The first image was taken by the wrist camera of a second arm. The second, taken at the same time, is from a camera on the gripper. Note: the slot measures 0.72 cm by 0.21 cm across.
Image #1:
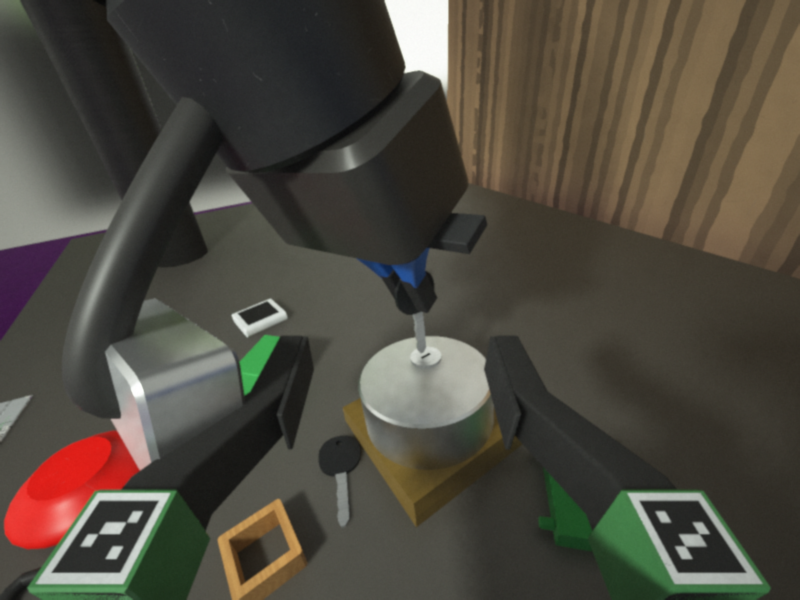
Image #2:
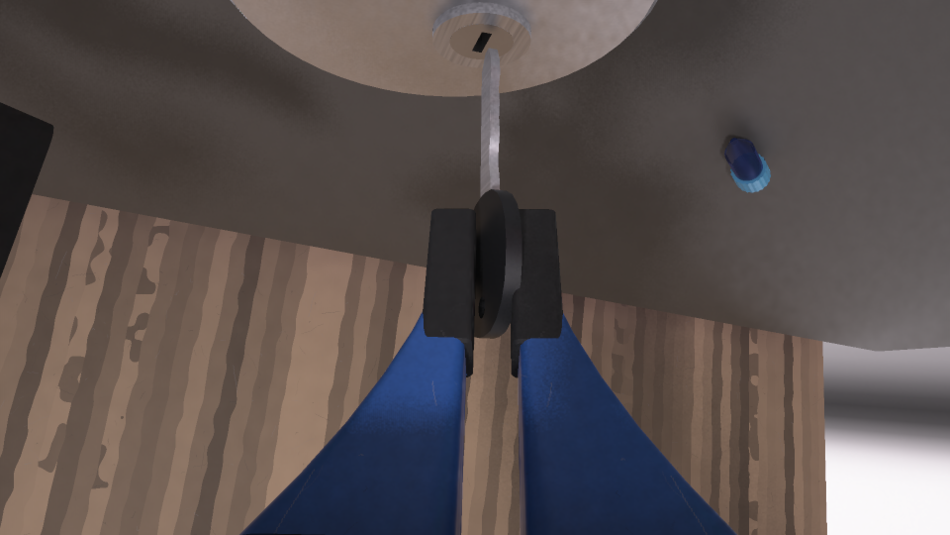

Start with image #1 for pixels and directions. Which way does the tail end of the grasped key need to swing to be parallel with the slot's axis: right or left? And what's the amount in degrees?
0 degrees
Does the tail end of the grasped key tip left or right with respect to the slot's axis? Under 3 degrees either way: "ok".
ok
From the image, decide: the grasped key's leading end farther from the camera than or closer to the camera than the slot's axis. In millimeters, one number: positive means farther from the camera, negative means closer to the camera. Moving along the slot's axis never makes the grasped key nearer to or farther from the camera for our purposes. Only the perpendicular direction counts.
0.1
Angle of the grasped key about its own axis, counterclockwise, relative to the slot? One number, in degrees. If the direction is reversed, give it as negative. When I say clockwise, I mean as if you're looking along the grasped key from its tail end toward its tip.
0
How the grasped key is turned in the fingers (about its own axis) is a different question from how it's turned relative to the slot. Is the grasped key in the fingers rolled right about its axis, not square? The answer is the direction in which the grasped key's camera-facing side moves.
No
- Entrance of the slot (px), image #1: (425, 355)
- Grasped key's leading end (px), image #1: (421, 352)
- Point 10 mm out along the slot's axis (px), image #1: (424, 343)
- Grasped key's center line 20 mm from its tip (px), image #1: (418, 326)
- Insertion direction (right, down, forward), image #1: [0.12, 0.89, 0.45]
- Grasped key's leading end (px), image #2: (491, 51)
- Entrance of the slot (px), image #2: (481, 42)
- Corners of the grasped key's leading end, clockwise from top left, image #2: (488, 47), (497, 49), (494, 54), (485, 53)
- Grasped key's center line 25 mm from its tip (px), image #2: (490, 169)
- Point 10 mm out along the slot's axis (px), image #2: (481, 87)
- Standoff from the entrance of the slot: 2.9 mm
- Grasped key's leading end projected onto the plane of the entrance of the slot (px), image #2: (491, 38)
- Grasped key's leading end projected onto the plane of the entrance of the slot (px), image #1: (421, 356)
